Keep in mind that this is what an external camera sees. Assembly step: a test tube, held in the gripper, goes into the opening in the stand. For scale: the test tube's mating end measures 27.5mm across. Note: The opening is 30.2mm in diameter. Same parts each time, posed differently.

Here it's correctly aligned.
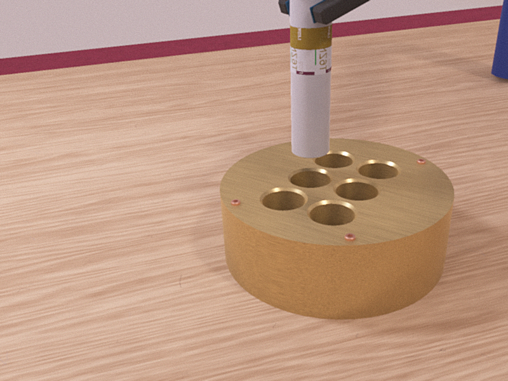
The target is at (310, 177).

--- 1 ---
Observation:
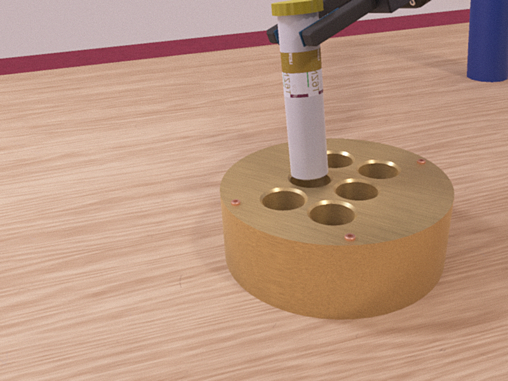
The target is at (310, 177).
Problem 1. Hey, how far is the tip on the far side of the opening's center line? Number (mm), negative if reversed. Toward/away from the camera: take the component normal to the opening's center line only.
-2.6
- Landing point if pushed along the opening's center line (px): (309, 179)
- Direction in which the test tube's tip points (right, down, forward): [0.11, 0.92, 0.37]

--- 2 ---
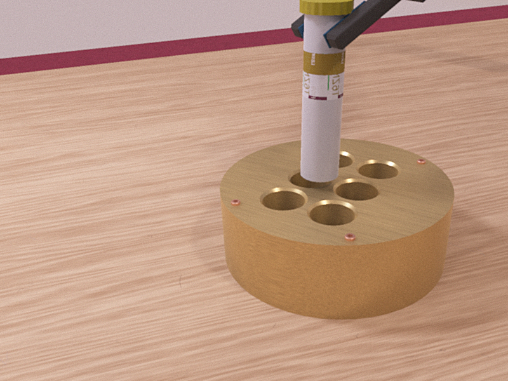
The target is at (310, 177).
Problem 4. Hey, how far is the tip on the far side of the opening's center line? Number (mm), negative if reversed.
-8.5
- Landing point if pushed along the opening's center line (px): (319, 182)
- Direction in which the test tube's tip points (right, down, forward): [0.02, 0.90, 0.44]

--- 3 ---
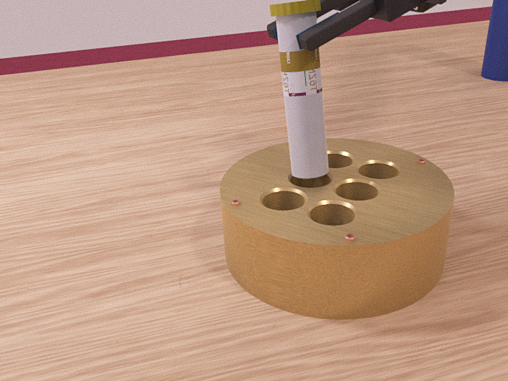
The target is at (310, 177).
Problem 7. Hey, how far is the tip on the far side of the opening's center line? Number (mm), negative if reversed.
0.0
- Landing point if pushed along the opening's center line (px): (310, 177)
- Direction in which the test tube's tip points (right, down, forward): [0.12, 0.94, 0.32]

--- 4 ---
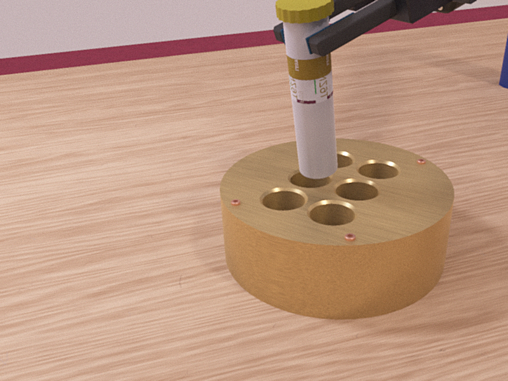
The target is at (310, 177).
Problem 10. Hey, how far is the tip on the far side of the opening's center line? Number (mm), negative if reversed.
-9.7
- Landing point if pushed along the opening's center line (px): (318, 183)
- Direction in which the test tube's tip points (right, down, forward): [0.14, 0.79, 0.60]

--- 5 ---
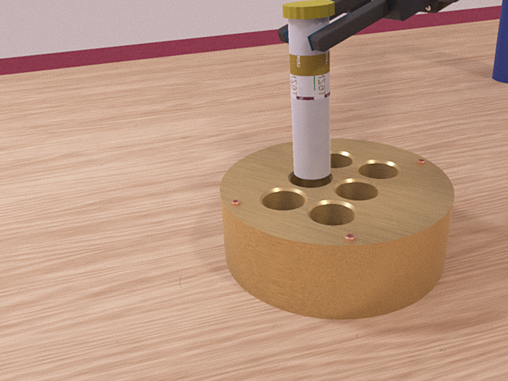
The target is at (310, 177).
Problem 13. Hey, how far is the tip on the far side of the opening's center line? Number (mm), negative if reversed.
+4.0
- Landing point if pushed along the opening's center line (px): (312, 175)
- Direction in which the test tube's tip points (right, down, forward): [0.07, 0.90, 0.43]

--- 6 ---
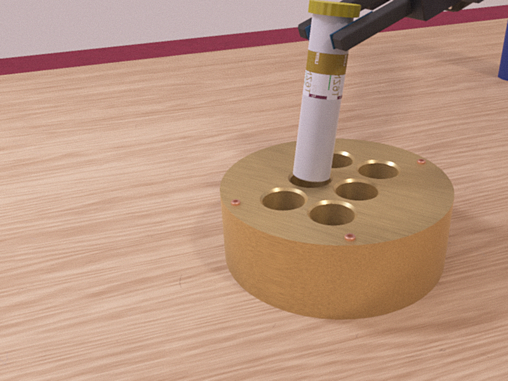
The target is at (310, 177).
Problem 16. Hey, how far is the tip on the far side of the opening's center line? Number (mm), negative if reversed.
-3.4
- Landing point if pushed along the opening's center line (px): (311, 179)
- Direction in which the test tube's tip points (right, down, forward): [-0.09, 0.92, 0.37]

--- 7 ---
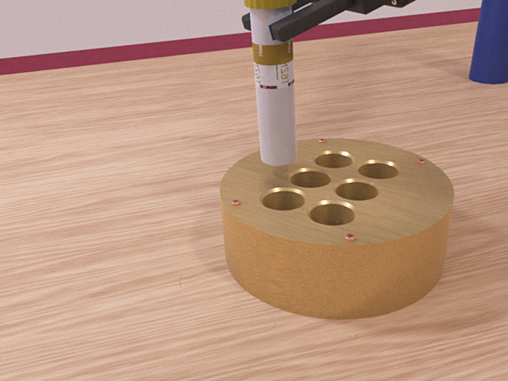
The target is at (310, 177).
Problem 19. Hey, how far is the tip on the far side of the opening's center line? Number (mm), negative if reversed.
+11.6
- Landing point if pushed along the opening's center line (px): (279, 171)
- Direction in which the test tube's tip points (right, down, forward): [0.07, 0.86, 0.51]
